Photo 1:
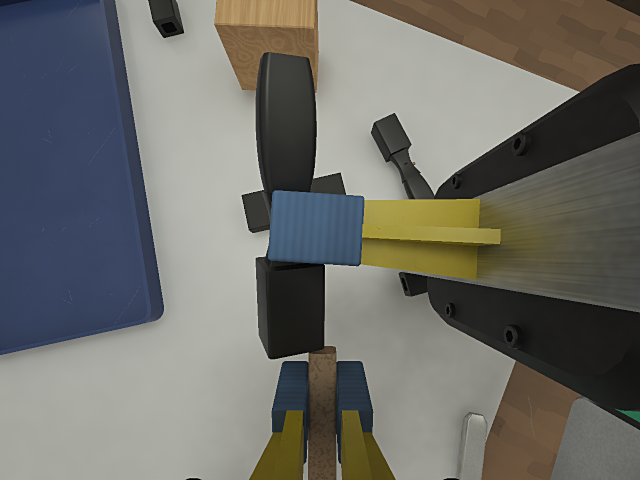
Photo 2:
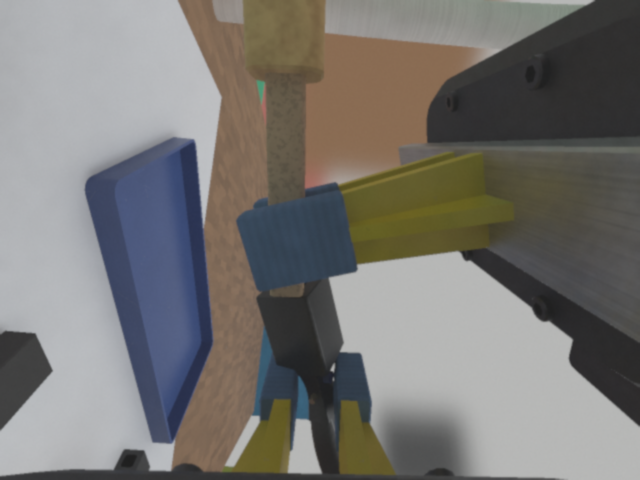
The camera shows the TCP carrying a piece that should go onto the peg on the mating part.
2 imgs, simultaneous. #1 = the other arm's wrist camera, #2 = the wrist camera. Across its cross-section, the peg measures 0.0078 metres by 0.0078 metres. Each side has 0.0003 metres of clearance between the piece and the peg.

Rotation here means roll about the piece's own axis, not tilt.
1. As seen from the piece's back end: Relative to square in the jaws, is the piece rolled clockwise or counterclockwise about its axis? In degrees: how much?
counterclockwise, 22°
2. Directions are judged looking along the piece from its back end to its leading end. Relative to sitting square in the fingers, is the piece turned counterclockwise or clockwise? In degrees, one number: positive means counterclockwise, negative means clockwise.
22
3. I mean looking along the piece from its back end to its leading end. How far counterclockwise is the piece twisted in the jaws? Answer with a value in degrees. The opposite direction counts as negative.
22
